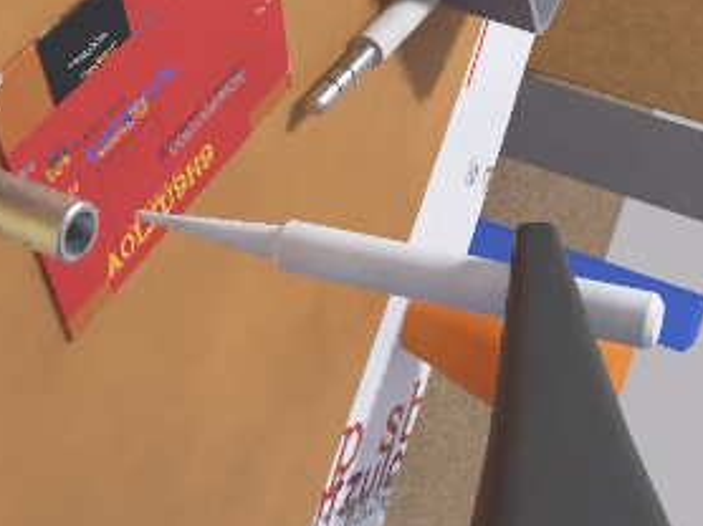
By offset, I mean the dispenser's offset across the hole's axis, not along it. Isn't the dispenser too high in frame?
Yes

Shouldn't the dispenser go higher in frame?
No

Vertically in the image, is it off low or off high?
High

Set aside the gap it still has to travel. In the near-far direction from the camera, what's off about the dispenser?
It's too far from the camera.

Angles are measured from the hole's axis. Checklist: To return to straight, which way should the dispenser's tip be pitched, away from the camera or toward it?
The tip should be pitched 4° toward the camera.

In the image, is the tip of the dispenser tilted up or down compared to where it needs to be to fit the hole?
down

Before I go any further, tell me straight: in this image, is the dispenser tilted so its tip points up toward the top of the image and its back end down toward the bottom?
No

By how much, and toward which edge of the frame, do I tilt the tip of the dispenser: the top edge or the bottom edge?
7° toward the top edge
